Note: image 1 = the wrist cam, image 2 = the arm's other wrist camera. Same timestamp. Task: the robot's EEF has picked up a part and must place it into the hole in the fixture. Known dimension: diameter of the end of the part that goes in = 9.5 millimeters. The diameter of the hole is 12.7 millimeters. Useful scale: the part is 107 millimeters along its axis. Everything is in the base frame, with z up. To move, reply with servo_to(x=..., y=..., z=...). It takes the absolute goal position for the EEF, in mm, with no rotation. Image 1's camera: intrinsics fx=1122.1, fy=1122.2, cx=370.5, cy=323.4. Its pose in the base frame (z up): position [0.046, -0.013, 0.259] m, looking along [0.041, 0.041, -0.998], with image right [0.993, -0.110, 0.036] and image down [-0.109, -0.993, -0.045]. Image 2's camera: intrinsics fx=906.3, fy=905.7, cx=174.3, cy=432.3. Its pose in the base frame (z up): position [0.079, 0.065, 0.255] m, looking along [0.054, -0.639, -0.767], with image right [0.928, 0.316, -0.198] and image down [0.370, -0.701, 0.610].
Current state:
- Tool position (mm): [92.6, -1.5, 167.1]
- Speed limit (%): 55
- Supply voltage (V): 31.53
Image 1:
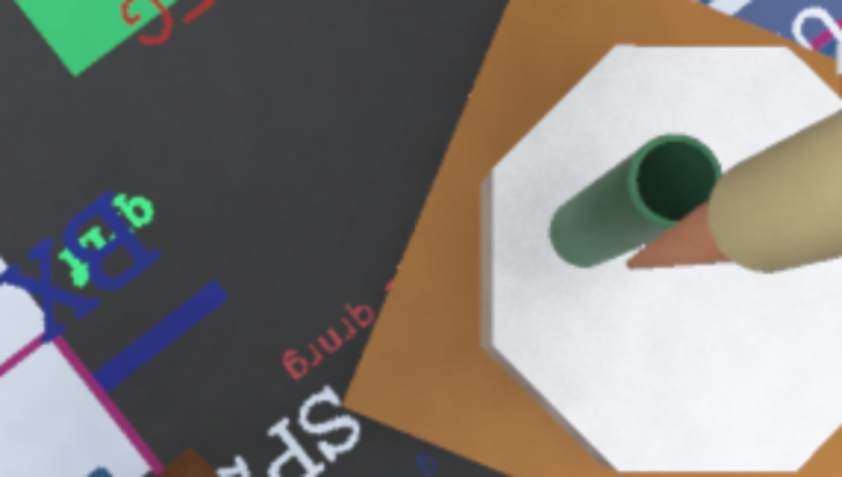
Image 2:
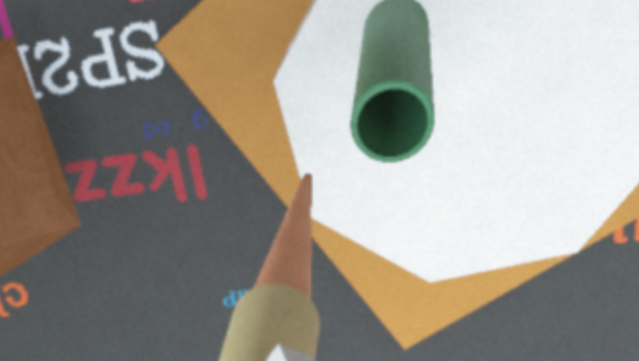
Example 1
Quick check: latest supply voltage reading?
31.53 V
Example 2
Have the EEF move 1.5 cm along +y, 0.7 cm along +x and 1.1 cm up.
servo_to(x=99.6, y=13.5, z=178.1)
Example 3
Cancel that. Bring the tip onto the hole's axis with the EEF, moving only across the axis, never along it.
servo_to(x=103.1, y=11.2, z=167.1)
